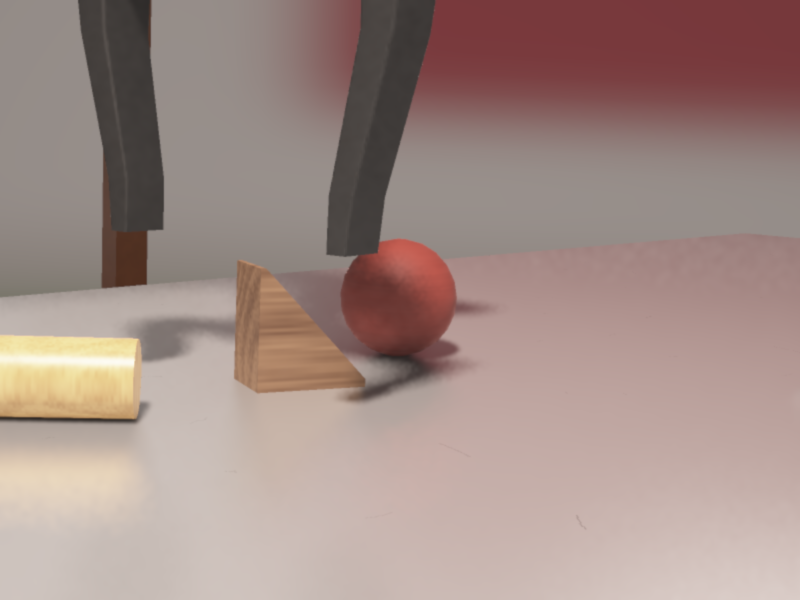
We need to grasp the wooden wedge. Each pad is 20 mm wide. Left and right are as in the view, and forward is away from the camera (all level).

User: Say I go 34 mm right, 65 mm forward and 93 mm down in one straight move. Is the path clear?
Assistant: No
